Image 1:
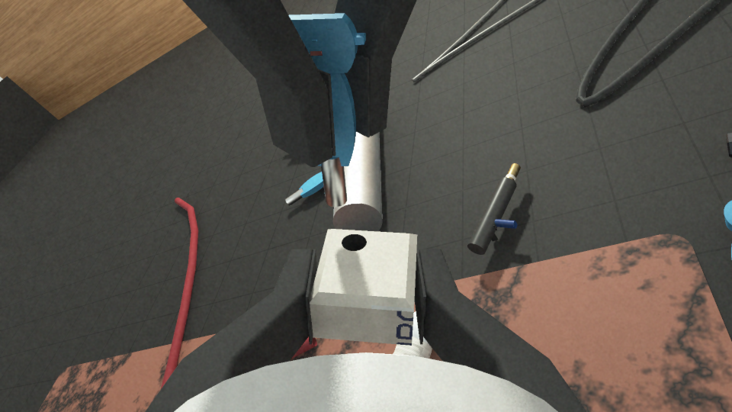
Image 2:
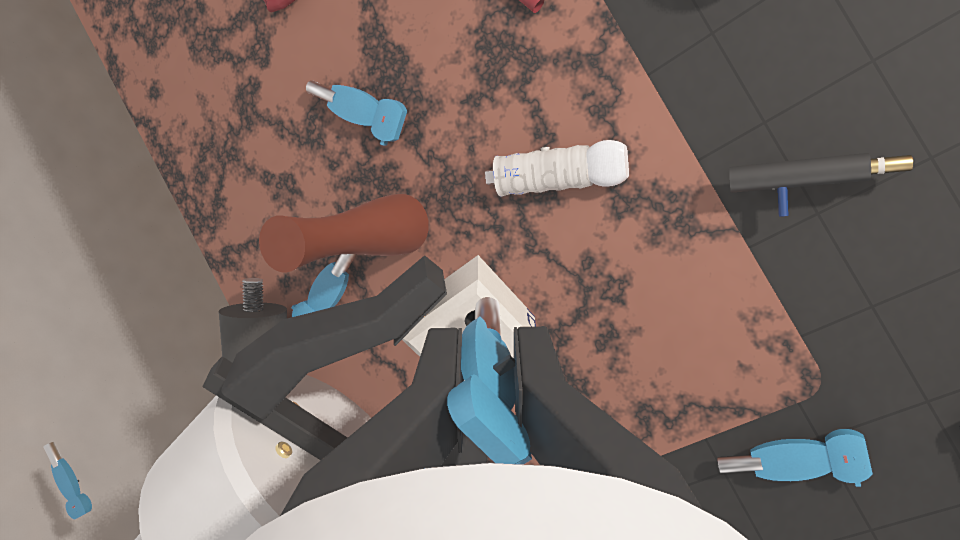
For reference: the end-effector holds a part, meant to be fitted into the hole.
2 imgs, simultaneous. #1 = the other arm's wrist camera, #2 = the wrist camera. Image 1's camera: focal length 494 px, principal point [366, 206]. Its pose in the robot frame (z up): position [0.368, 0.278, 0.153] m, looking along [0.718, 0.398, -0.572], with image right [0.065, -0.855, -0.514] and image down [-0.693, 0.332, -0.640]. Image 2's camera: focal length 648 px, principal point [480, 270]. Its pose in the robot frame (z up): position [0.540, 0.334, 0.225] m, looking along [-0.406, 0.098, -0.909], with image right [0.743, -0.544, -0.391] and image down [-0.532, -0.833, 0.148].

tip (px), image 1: [336, 200]
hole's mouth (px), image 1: [354, 242]
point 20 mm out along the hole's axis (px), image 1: [351, 185]
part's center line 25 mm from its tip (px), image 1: [327, 121]
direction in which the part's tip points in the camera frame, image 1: [0.06, 0.81, 0.59]
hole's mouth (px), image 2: [477, 320]
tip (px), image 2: [487, 307]
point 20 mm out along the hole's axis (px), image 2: [477, 366]
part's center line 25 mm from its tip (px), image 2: [488, 363]
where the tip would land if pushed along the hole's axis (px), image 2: [487, 290]
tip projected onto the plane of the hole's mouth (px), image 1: [338, 222]

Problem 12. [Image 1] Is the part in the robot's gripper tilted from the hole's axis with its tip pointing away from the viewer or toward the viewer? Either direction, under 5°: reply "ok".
ok

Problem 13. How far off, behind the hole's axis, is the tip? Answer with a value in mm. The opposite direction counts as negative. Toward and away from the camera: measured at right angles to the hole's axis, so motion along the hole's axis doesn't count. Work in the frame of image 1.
8.9

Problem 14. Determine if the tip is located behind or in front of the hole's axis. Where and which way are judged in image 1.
behind

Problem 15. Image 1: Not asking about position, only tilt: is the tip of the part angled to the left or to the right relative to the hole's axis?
right

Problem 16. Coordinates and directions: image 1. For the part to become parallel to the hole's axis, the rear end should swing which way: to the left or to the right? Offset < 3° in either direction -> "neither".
neither

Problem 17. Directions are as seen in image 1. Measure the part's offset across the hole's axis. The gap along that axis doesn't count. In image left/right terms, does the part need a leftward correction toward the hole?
No

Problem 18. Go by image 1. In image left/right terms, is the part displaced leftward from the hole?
Yes

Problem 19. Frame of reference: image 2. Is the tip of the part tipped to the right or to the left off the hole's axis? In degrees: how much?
0.1° right
